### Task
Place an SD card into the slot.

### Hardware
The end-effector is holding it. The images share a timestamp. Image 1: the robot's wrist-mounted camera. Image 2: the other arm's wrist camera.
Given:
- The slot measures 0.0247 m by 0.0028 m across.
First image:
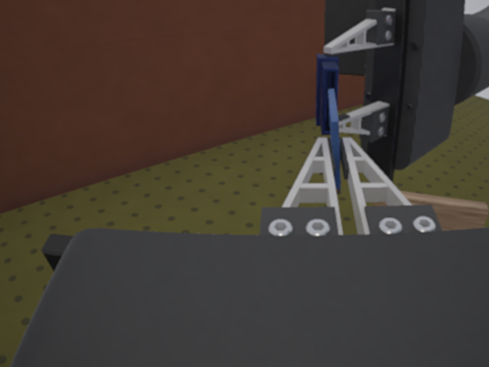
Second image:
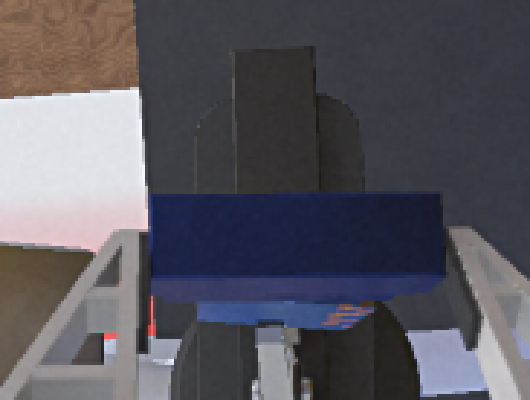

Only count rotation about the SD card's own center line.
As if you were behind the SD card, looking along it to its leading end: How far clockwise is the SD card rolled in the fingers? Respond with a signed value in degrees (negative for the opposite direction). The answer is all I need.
-4.9

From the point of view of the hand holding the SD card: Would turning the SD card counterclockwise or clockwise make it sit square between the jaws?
Clockwise

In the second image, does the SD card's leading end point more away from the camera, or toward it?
Toward

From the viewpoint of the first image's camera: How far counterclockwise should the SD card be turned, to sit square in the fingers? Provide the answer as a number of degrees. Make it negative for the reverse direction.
-4.9

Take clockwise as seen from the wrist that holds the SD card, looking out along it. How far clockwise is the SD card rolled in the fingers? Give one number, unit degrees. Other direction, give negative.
-4.9
